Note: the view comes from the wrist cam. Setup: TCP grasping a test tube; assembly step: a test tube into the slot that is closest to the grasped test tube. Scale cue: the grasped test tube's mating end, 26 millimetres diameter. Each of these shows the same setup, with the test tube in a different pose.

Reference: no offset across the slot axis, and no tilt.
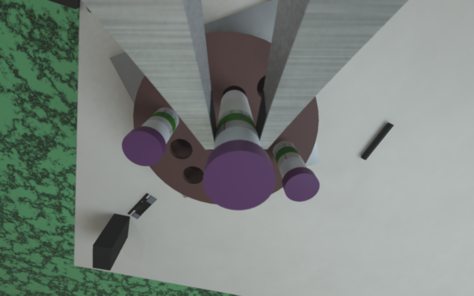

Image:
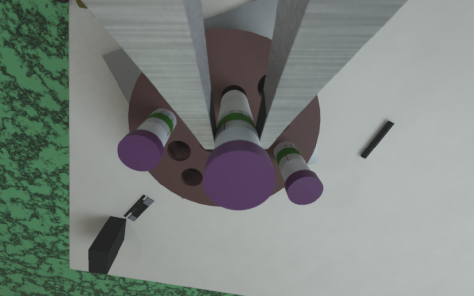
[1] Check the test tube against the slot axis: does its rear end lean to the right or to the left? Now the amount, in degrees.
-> Left, 1 deg
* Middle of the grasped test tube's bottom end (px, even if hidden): (234, 103)
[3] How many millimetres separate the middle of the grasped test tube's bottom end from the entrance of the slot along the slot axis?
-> Hard to tell from nearly end-on: roughly 0 to 23 mm. A look from the side would help.

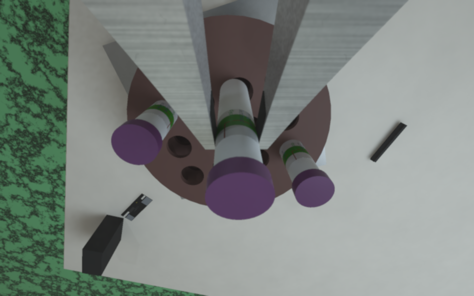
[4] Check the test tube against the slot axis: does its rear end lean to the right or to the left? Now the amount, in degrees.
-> 0 deg
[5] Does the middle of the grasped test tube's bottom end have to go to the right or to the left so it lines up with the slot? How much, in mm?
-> Right, 5 mm
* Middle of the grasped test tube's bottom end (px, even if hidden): (233, 92)
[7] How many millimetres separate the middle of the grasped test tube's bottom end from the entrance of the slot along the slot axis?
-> Hard to tell from nearly end-on: roughly 0 to 14 mm. A look from the side would help.

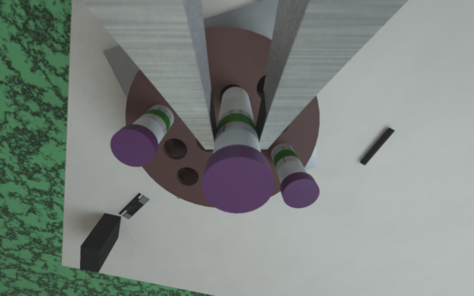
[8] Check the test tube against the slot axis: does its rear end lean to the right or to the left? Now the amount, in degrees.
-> Left, 1 deg
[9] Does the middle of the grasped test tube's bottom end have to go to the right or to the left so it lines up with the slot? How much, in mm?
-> Left, 3 mm
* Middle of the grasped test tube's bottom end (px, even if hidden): (235, 100)
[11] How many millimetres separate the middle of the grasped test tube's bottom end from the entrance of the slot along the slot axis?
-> Hard to tell from nearly end-on: roughly 0 to 22 mm. A look from the side would help.

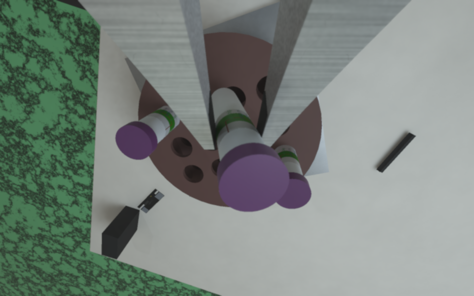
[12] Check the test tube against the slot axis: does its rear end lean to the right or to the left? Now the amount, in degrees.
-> Right, 15 deg
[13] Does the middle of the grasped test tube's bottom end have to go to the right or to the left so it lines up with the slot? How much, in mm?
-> Right, 6 mm
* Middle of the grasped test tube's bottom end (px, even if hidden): (223, 101)
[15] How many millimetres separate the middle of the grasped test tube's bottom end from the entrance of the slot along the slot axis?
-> Hard to tell from nearly end-on: roughly 9 to 32 mm. A look from the side would help.

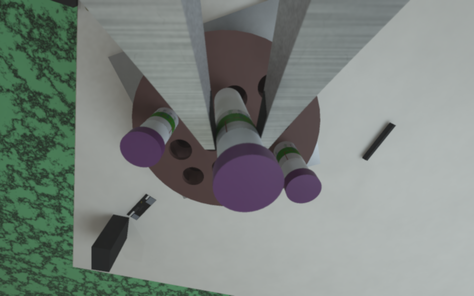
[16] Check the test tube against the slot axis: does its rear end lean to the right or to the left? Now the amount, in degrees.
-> Right, 5 deg
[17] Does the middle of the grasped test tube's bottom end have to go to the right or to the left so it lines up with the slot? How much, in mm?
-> Right, 7 mm
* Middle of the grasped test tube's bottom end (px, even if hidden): (227, 101)
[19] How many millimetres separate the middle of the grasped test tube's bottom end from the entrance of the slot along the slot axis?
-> Hard to tell from nearly end-on: roughly 5 to 29 mm. A look from the side would help.

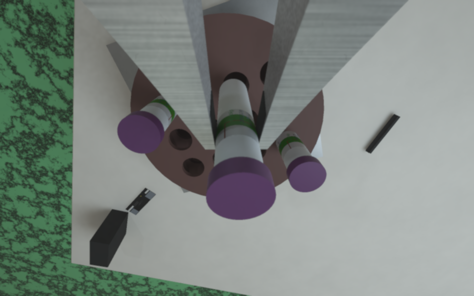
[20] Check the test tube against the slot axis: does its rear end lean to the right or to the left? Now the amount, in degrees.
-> Right, 1 deg
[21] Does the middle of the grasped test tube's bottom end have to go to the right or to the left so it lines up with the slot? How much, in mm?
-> Right, 3 mm
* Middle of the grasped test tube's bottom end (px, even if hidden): (233, 92)
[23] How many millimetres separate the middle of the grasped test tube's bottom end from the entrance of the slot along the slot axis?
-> Hard to tell from nearly end-on: roughly 6 to 29 mm. A look from the side would help.

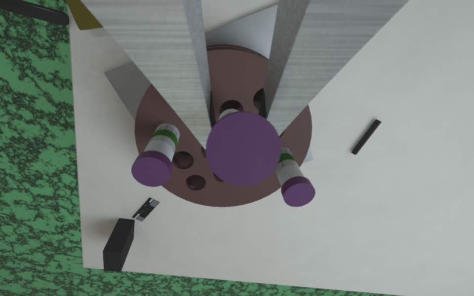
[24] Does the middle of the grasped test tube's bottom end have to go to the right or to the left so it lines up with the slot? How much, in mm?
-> Right, 2 mm
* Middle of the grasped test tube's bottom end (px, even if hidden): (231, 121)
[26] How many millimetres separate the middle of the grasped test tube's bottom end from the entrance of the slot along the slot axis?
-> Hard to tell at this size: roughly 12 to 36 mm. A closer look would settle it.
